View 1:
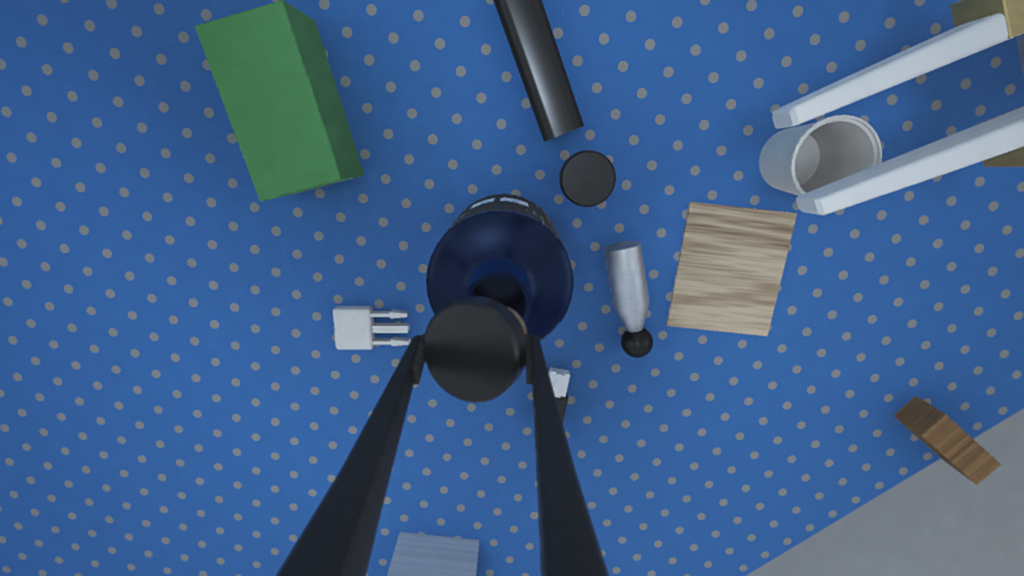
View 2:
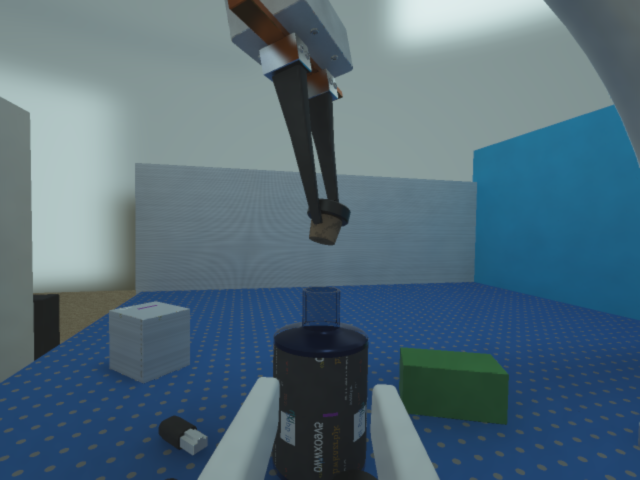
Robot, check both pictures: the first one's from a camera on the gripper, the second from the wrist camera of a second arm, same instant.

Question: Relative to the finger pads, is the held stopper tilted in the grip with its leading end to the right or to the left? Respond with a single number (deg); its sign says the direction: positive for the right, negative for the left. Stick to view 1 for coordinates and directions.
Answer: 20
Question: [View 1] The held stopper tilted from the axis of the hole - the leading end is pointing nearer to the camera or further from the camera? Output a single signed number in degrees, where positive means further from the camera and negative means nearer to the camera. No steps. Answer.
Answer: 4
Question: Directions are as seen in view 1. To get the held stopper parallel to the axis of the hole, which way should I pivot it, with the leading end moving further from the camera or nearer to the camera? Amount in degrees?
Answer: 4 degrees nearer
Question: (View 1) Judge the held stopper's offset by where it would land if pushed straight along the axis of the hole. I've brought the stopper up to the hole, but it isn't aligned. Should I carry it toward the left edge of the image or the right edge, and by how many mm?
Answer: The left edge, 2 mm
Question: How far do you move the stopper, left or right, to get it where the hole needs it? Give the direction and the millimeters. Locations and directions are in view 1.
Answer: 2 mm left
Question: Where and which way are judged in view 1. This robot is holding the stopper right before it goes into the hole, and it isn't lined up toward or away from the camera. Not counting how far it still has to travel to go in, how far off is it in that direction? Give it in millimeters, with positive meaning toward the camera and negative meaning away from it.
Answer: +1 mm
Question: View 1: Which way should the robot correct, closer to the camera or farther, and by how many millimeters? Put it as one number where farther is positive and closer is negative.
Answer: +1 mm
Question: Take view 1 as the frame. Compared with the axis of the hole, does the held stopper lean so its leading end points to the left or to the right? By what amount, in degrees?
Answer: 20 degrees right
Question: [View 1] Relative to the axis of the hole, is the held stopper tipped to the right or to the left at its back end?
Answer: Left
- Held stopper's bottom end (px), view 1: [500, 332]
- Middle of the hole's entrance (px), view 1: [497, 305]
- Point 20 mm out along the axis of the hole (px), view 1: [495, 321]
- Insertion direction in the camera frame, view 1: [0.00, -0.25, 0.97]
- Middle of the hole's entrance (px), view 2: [321, 289]
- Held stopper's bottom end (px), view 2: [321, 241]
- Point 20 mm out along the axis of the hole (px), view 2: [321, 259]
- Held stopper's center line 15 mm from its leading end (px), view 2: [327, 220]
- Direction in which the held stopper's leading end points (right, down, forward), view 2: [-0.24, 0.94, -0.23]
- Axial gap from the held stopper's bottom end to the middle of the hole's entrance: 33 mm
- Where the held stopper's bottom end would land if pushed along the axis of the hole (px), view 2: [321, 290]
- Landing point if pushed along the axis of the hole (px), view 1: [502, 303]
